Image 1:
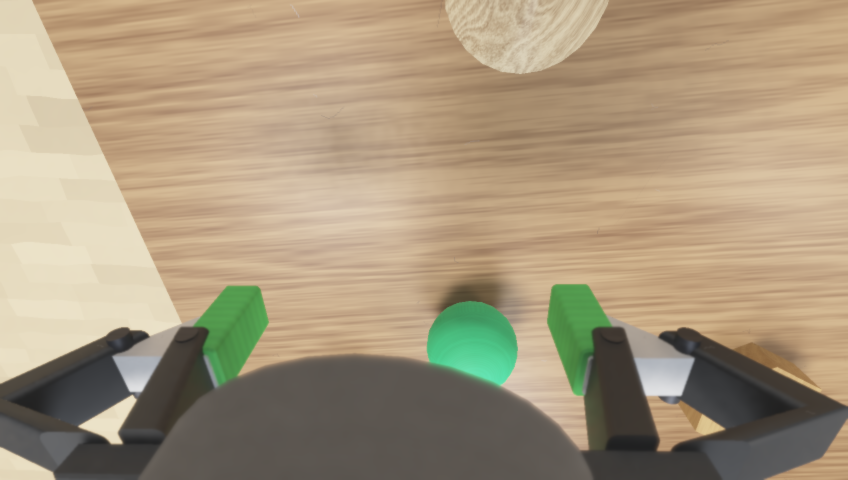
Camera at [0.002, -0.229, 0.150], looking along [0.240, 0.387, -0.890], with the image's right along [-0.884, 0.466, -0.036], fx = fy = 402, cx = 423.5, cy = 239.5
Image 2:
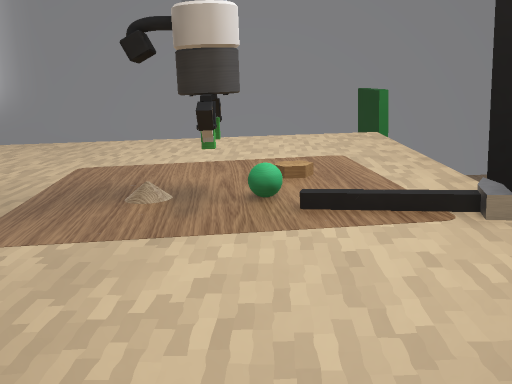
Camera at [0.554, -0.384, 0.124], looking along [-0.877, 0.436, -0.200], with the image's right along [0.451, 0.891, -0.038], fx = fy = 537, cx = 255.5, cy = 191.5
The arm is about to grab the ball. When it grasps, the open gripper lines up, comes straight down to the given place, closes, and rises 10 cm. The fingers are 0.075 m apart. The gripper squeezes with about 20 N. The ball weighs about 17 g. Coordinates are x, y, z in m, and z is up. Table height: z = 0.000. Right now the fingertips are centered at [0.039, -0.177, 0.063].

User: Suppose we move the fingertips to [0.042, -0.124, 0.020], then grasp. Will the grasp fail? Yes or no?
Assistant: No

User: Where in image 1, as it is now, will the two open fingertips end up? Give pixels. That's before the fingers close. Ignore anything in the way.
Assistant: [378, 338] and [560, 338]

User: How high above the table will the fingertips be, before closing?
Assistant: 0.020 m
